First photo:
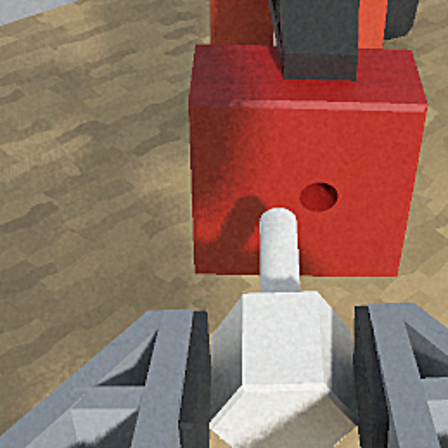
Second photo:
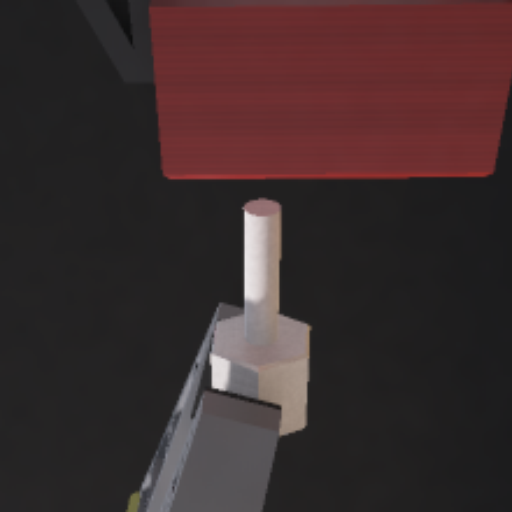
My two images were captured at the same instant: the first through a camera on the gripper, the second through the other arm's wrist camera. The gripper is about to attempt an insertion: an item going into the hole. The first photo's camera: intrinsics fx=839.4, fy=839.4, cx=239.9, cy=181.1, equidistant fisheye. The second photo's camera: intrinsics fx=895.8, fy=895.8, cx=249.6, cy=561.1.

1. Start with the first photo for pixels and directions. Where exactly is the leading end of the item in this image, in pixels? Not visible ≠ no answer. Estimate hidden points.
(278, 221)
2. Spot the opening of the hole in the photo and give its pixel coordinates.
(318, 197)
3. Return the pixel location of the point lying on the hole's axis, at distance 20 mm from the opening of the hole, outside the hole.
(326, 294)
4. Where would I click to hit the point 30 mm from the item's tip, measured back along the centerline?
(283, 404)
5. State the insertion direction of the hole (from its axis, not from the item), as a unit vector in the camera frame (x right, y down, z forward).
[0.02, -0.63, 0.78]
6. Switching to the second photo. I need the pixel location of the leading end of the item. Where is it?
(262, 207)
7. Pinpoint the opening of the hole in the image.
(316, 126)
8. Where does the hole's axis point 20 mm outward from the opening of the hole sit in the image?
(309, 283)
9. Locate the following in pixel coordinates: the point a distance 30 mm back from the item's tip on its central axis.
(261, 395)
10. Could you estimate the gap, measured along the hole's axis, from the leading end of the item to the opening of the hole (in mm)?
13 mm
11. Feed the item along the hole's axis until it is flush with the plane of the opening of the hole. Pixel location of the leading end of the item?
(262, 104)
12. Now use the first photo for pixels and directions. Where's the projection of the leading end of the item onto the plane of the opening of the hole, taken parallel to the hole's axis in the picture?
(276, 163)
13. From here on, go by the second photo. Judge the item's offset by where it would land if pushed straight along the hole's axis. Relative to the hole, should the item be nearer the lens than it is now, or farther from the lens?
Nearer
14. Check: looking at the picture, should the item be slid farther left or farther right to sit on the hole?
Farther right
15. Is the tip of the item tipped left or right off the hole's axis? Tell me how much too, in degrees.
0°
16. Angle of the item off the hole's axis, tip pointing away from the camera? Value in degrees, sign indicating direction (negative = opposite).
0
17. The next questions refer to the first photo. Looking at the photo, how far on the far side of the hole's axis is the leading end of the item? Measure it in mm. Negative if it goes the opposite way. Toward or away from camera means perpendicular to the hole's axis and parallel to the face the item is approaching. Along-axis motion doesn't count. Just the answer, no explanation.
-7
